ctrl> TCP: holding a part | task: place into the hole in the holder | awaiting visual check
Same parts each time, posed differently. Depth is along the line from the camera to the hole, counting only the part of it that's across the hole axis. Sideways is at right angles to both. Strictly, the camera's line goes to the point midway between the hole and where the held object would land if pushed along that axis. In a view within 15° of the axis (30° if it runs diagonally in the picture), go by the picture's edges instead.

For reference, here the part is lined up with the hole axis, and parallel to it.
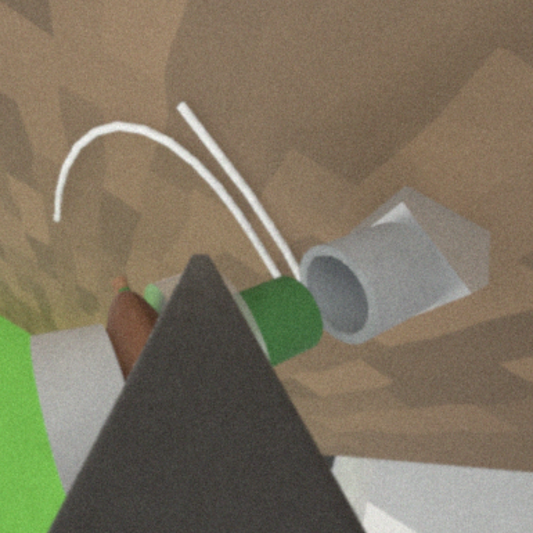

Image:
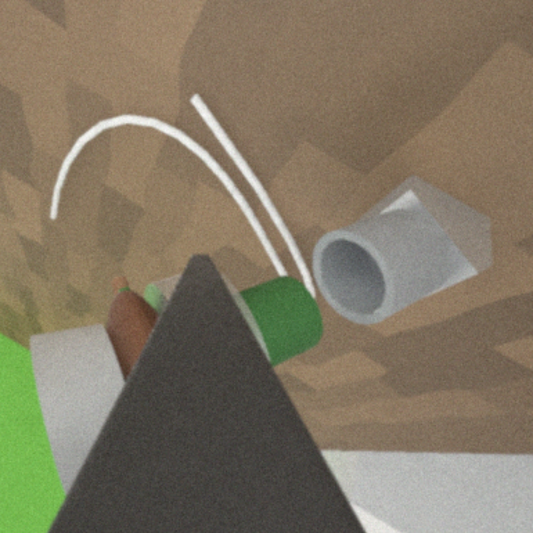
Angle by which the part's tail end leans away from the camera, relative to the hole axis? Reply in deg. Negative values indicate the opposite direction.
3

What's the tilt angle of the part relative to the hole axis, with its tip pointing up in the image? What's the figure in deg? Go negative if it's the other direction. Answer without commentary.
-1

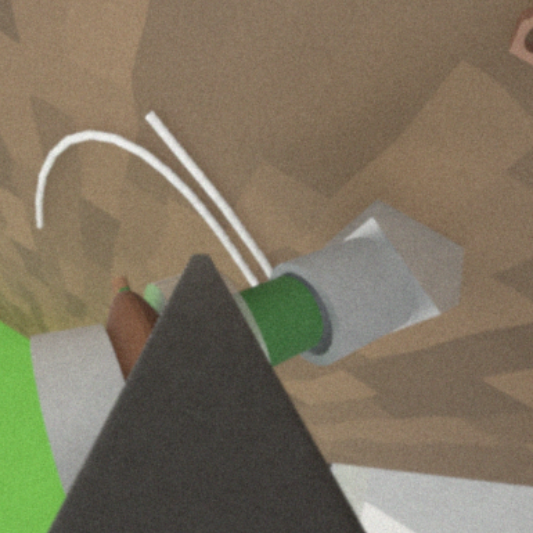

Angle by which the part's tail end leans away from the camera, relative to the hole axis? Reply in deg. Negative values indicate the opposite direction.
0

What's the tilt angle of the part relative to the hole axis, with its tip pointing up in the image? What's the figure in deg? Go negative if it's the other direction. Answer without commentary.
0

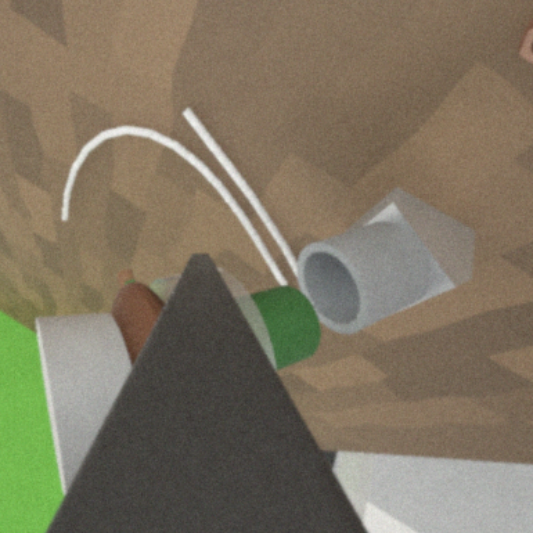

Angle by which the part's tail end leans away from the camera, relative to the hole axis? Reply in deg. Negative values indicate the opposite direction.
-6

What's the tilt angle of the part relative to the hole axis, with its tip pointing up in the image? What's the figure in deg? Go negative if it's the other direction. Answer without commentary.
-4
